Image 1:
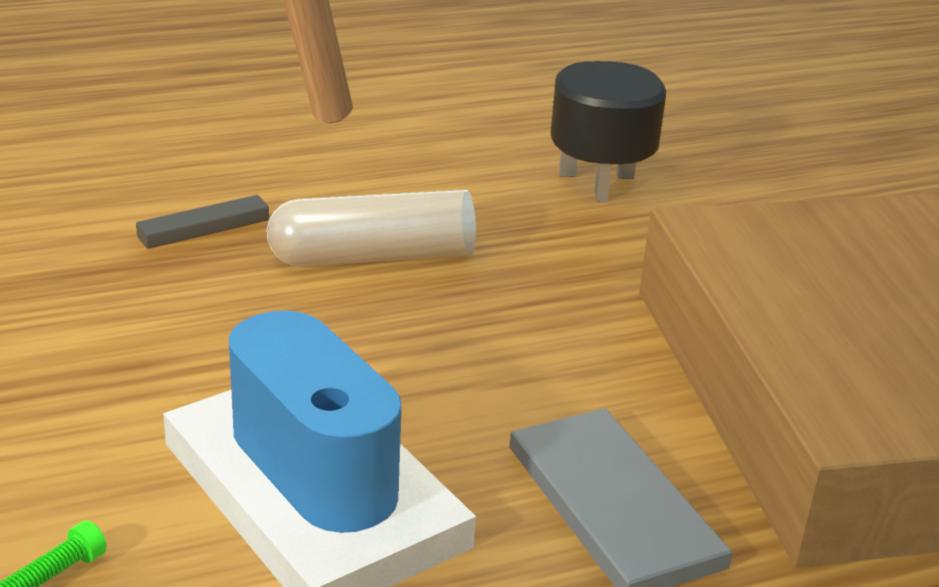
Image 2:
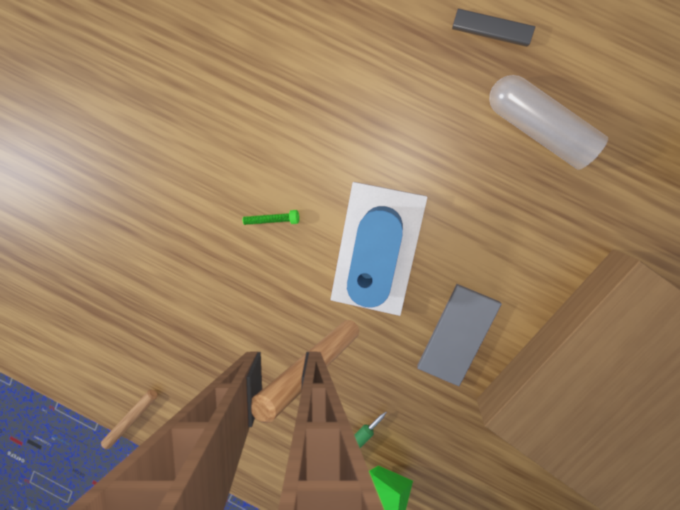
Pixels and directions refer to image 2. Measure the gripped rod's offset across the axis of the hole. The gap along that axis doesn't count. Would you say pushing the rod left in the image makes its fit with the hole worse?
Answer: No
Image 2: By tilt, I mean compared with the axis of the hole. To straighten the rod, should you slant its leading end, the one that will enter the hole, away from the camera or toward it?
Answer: away
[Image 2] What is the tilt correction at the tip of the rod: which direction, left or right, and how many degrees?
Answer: Left, 15.0°
